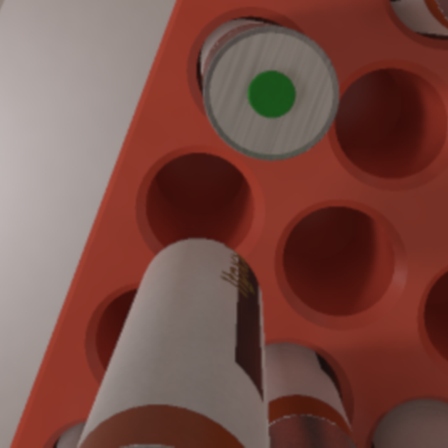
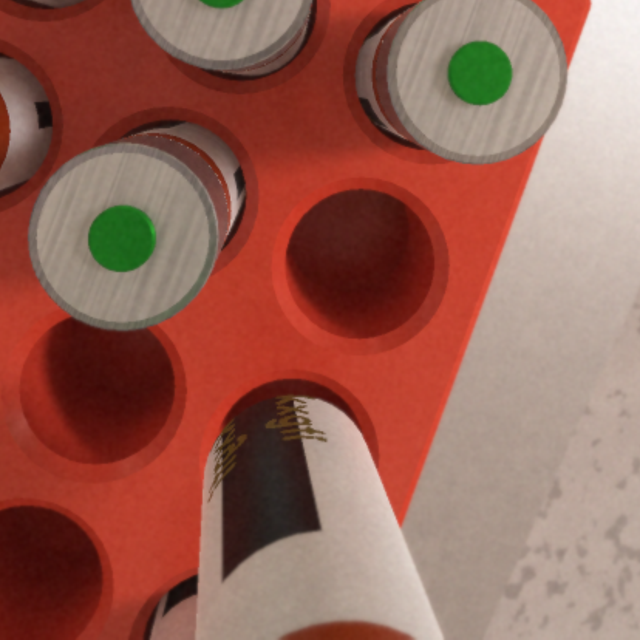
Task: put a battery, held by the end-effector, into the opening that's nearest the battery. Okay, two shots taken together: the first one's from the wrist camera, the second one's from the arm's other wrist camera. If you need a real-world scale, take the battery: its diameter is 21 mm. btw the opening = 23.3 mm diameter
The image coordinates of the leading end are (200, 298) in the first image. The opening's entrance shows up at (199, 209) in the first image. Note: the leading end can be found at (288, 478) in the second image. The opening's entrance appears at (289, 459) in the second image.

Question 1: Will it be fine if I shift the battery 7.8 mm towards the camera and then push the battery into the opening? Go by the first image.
No. Tilt the battery's tail end 4° right, pivoting on its leading end. Then make that move, and guide it straight in.
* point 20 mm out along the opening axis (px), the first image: (200, 243)
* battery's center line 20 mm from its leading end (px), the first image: (190, 358)
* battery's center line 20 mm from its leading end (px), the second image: (302, 560)
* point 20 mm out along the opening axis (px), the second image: (289, 521)
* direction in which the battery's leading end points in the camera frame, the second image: [-0.15, 0.00, 0.99]
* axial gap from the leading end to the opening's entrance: 25.0 mm
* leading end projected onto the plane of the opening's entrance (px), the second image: (289, 407)
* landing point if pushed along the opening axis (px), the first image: (200, 246)

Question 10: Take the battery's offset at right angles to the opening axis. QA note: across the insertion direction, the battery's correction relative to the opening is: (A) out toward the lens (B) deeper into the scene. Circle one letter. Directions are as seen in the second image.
B
